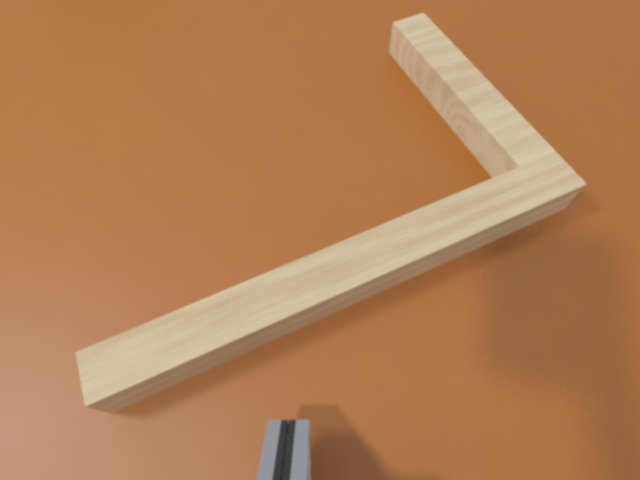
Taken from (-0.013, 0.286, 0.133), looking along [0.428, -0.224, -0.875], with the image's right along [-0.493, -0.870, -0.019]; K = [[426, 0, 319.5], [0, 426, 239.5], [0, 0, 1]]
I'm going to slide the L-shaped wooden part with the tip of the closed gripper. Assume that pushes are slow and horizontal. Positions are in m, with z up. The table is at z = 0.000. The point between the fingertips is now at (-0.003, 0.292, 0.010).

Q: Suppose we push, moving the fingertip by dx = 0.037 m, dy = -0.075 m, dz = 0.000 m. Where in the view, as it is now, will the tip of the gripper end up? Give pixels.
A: (438, 221)

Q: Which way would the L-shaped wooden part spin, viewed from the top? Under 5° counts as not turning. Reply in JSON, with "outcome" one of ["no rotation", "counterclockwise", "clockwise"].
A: {"outcome": "no rotation"}
